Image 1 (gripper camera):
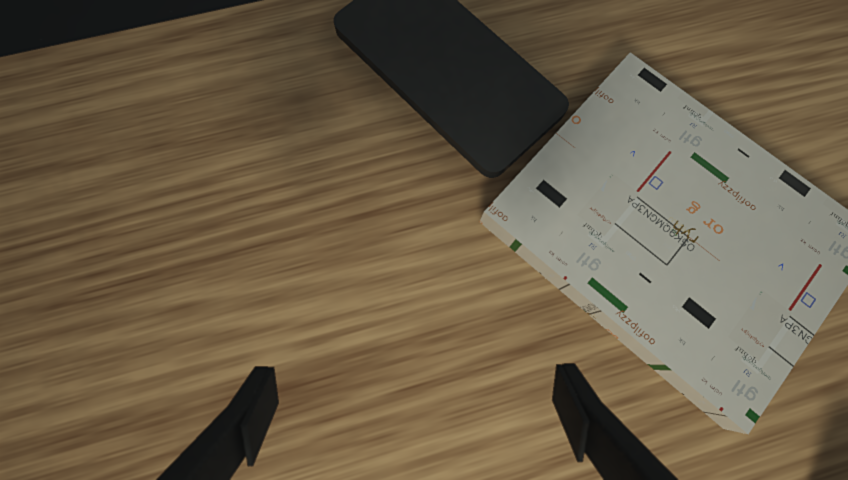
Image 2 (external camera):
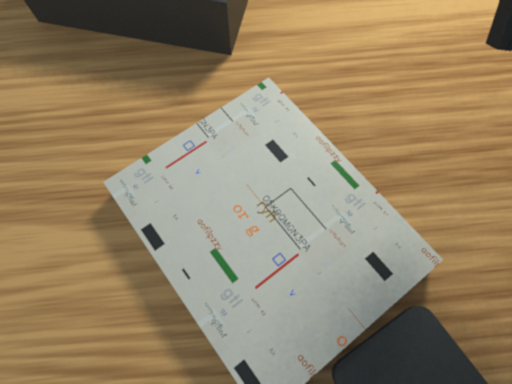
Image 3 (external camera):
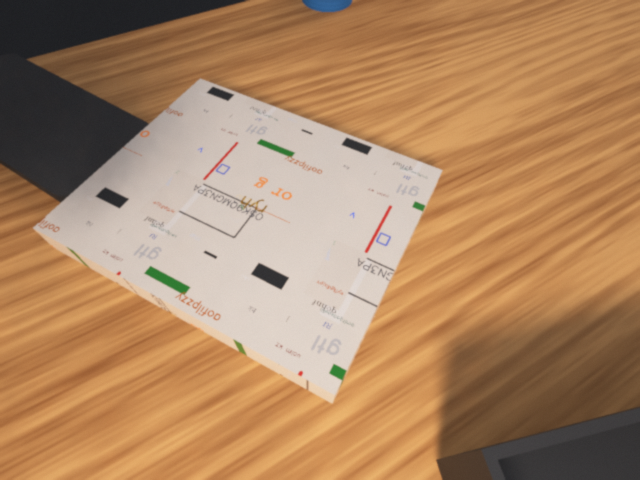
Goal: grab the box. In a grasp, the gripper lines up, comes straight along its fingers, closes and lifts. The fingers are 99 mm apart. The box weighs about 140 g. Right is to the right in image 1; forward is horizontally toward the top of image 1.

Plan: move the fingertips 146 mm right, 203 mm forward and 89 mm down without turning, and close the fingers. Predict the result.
It slips out of the fingers as they lift.

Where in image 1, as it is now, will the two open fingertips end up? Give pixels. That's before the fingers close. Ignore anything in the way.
[564, 55] and [713, 55]
